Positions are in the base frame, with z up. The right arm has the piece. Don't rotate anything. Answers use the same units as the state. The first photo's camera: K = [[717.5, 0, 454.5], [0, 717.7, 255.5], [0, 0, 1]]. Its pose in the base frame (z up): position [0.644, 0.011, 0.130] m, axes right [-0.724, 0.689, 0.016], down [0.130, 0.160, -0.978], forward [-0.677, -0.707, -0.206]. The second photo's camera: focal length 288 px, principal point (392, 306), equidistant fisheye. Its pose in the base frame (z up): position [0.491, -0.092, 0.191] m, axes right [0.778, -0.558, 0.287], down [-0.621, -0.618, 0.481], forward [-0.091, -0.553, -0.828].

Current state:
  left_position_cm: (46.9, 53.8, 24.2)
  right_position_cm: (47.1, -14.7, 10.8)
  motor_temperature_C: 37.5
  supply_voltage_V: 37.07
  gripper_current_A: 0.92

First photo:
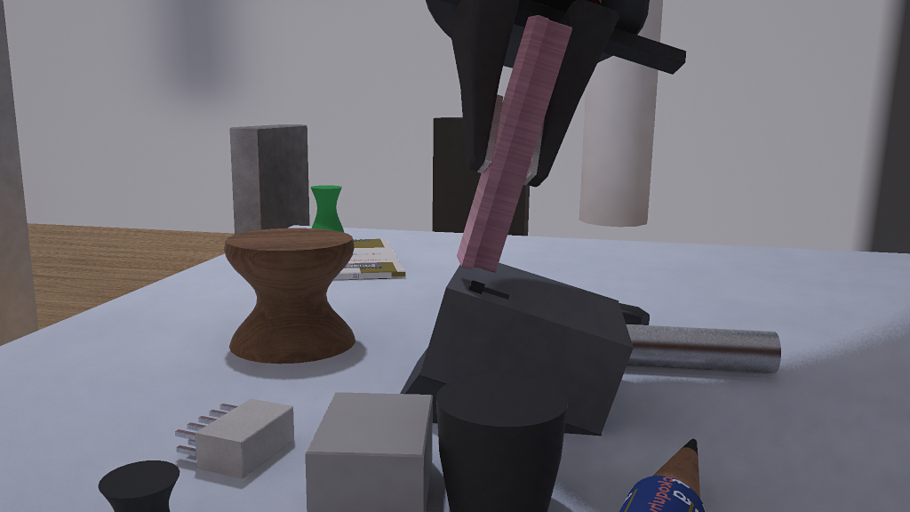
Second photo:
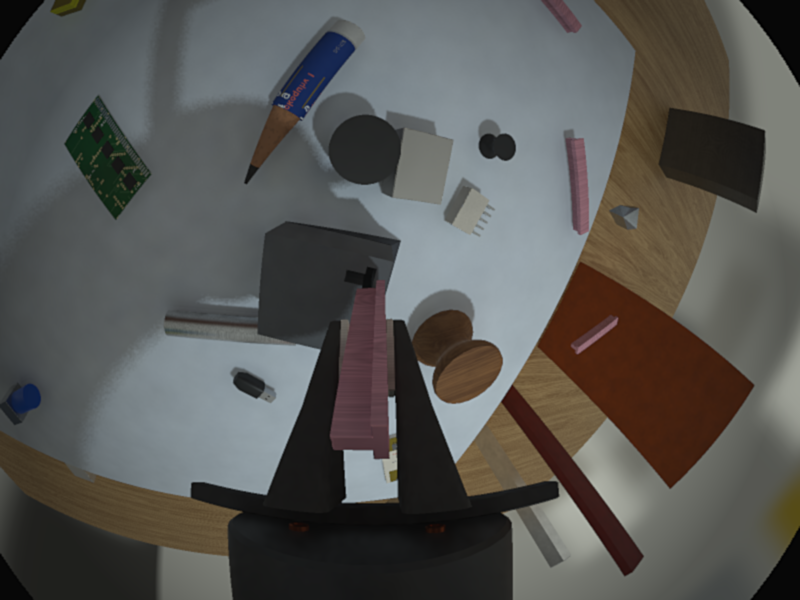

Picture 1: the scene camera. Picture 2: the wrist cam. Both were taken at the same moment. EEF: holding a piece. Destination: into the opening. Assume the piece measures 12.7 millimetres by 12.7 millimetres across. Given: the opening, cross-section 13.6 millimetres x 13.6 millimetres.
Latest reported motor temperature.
37.5 C

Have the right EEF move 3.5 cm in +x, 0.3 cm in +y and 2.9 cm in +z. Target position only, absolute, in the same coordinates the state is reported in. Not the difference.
(50.6, -14.4, 13.7)
